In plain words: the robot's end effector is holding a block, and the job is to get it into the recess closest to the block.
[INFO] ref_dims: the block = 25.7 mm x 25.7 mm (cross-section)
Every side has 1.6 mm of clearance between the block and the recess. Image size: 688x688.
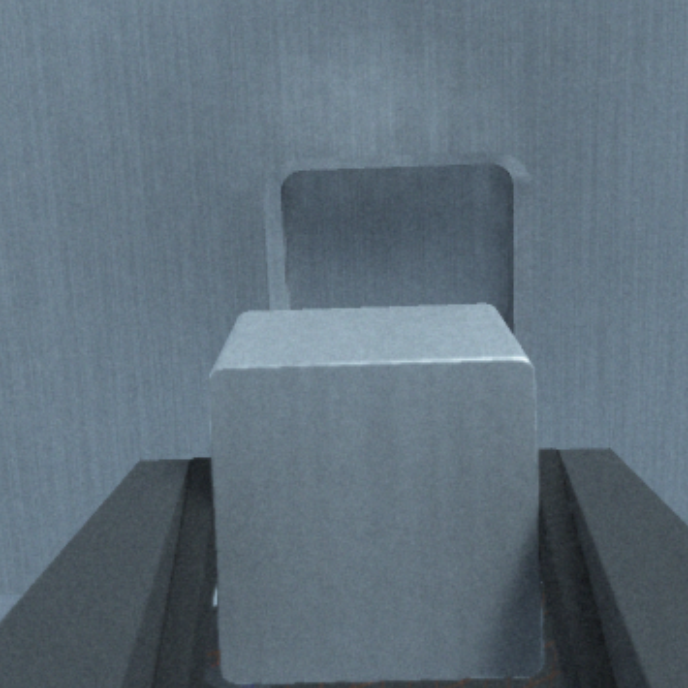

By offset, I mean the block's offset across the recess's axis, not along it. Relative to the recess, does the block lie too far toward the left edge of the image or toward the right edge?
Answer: It lies too far toward the left edge.

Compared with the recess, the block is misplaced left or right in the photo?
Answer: Left

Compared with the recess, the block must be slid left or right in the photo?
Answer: Right

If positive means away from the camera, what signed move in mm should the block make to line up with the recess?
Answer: -4.3 mm

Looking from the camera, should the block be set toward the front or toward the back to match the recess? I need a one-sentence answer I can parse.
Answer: It should be set toward the front.

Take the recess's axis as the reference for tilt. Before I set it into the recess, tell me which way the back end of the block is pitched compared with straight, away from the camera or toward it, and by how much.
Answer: Toward the camera by 10°

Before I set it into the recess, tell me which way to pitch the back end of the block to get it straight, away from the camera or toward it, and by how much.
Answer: Away from the camera by 10°

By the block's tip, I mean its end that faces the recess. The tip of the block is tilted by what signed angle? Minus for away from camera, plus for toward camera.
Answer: -10°
